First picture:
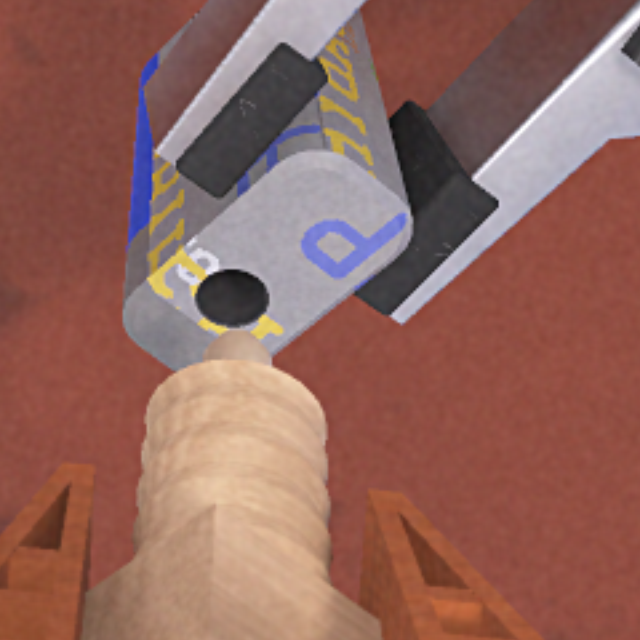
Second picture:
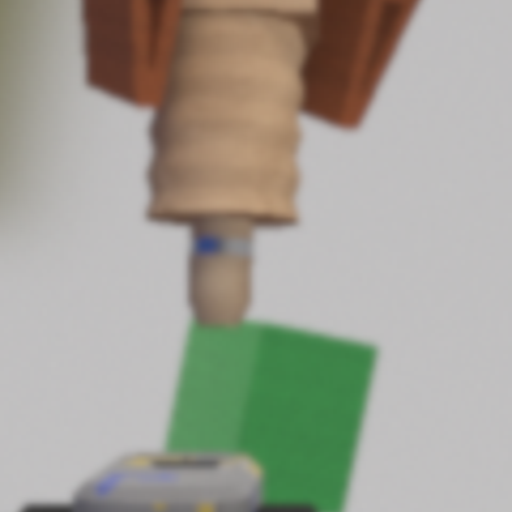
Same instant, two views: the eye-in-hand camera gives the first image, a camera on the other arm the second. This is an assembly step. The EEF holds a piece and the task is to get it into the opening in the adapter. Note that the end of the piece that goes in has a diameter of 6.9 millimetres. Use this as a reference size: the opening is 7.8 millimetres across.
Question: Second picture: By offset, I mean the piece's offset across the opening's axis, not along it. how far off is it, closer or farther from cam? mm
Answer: closer, 4.9 mm
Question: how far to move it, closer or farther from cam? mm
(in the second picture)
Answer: farther, 4.9 mm
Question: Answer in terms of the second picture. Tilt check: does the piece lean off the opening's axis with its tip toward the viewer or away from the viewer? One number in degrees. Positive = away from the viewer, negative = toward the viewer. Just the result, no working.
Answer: -3
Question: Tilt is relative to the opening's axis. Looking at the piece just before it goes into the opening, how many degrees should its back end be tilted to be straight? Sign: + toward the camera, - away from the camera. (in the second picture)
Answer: +3°
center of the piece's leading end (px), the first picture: (237, 346)
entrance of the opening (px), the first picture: (232, 298)
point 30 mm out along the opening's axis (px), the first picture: (239, 499)
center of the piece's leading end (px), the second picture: (218, 325)
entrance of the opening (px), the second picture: (186, 463)
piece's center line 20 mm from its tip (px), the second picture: (224, 141)
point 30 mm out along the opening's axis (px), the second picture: (187, 193)
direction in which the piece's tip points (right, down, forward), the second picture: [-0.03, 0.99, 0.13]
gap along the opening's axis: 15.4 mm
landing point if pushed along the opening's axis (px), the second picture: (217, 468)
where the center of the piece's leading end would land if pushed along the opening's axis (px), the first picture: (233, 255)
